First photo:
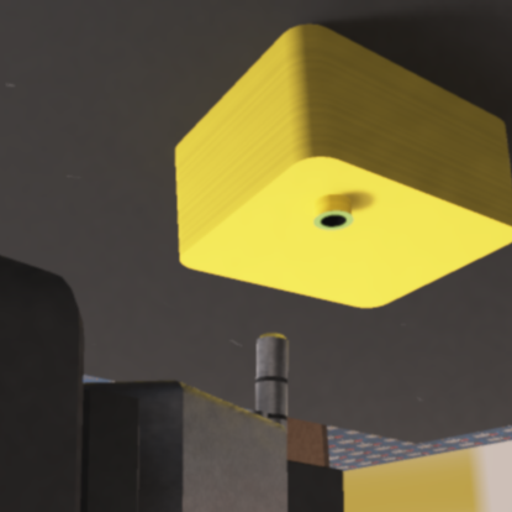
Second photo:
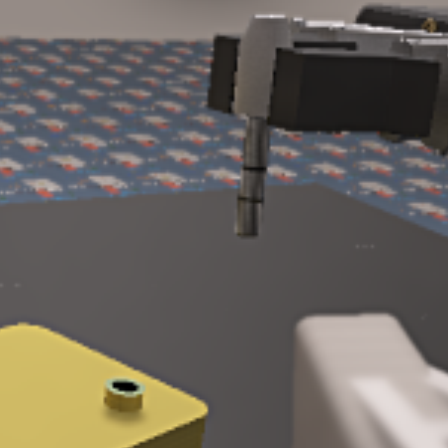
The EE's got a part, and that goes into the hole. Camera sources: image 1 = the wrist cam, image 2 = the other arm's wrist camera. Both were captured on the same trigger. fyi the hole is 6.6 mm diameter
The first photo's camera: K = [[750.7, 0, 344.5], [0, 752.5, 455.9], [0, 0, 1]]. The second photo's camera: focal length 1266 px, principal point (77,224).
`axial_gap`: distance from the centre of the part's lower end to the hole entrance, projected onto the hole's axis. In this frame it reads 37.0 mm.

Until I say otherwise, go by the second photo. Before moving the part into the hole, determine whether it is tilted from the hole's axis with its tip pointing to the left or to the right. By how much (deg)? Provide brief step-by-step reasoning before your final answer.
Tip at (247,236)
50 mm back along its center line: (268,29)
If it were straight, that would be at (279,31)
The difference has a component of 11.4 px to the left
At about 4.29 px/mm, that's 11.4 / 4.29 = 2.7 mm
Its back end leans asin(2.7 / 50) = 3° that way, so its tip points to the right
=> 3 degrees right

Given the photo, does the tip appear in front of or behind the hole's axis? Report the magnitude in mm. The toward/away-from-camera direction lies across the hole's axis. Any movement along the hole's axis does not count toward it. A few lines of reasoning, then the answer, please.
The second photo: tip at (247,236), hole at (125,386)
The first photo: tip at (272,336), hole at (333,220)
Let g be the gap along the axis, d the offset away from the second photo's camera, and s the offset to the right in the second photo
s ≈ 23.9 mm
In the second photo it looks 40.2 mm out along the axis: 0.91 g + 0.41 d - 0.02 s = 40.2
In the first photo it looks -14.3 mm across the axis (right is positive): -0.99 d + 0.1 s = -14.3
Solving: g = 37.1 mm, d = 16.9 mm
=> 16.9 mm behind

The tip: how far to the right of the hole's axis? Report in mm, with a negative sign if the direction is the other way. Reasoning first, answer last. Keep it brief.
Tip at (247,236), hole at (125,386)
Gap along the axis ≈ 37.0 mm
Pushed straight in, it lands at (224,374)
Its miss has a component of 96.9 px to the right
Scale that way ≈ 4.05 px/mm
Offset = 96.9 / 4.05 = 23.9 mm
=> 23.9
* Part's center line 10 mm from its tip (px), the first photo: (271,384)
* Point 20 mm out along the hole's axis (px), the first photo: (339,298)
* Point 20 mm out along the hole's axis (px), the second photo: (135,309)
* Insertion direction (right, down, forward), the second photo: [-0.11, 0.95, 0.29]
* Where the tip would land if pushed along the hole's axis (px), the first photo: (262,169)
